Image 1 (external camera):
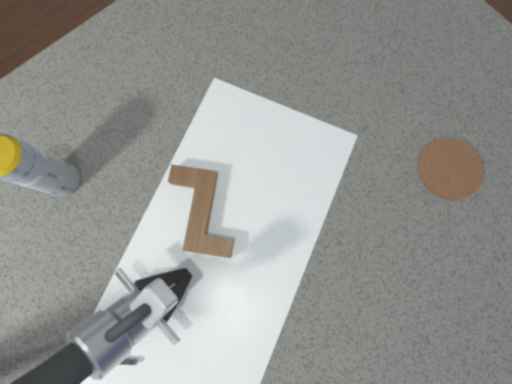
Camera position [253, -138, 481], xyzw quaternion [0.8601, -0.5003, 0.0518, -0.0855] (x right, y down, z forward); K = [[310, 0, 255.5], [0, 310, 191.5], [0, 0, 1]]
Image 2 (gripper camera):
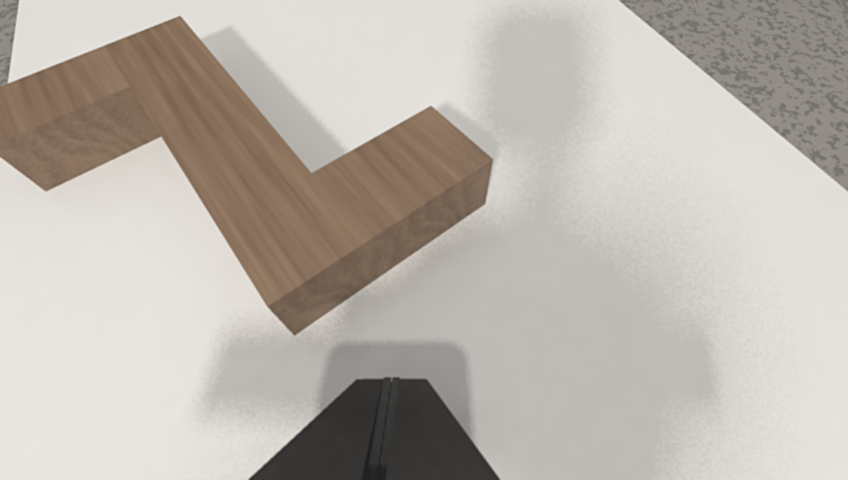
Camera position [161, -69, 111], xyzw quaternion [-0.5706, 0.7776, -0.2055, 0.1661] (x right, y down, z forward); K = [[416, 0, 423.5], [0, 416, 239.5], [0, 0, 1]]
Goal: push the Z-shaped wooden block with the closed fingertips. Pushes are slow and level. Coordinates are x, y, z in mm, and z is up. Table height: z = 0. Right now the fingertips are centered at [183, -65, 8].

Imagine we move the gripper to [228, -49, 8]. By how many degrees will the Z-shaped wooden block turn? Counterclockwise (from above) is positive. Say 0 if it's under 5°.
0

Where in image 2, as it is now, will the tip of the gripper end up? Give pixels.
[296, 248]

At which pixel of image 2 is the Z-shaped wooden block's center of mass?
[228, 150]
